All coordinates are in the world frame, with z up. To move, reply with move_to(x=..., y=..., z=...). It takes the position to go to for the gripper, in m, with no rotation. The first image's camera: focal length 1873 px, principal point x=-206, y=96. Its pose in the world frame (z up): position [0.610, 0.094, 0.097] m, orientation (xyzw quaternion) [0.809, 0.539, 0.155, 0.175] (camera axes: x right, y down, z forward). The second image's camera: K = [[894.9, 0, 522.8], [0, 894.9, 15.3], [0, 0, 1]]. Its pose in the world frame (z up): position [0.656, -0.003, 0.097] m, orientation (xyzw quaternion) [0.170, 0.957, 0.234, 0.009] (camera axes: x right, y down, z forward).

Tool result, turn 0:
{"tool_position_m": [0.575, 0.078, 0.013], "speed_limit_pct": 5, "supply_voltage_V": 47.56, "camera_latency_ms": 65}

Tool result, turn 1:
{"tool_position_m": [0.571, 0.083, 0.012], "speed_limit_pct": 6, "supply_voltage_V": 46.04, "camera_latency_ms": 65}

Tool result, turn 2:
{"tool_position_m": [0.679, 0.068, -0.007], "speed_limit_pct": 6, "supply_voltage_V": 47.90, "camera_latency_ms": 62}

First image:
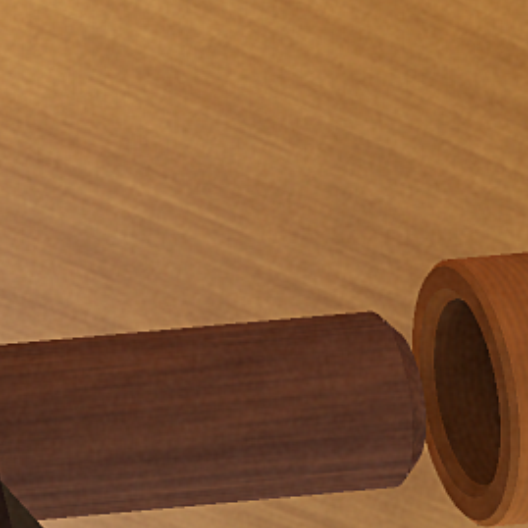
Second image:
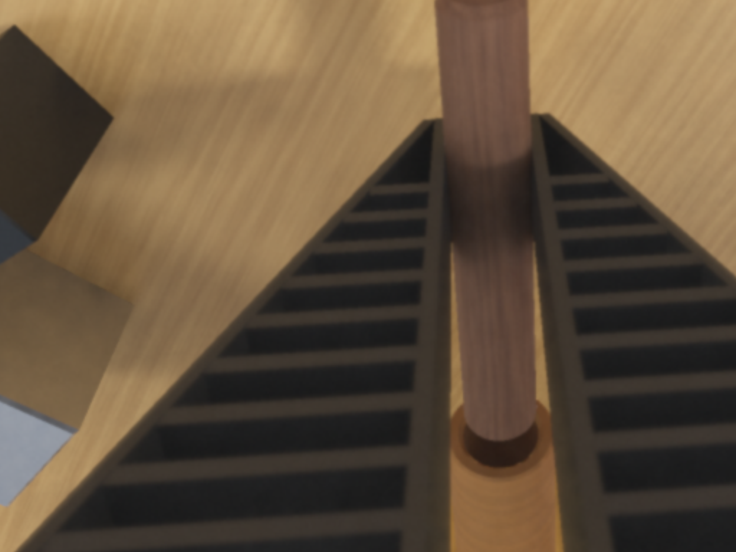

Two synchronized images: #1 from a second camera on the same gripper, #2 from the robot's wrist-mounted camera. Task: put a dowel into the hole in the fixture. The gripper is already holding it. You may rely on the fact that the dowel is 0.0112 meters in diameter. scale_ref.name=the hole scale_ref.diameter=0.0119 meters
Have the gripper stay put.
move_to(x=0.679, y=0.068, z=-0.007)

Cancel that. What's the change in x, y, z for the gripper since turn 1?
[0.108, -0.015, -0.019]

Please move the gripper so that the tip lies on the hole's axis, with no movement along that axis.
move_to(x=0.679, y=0.068, z=-0.007)
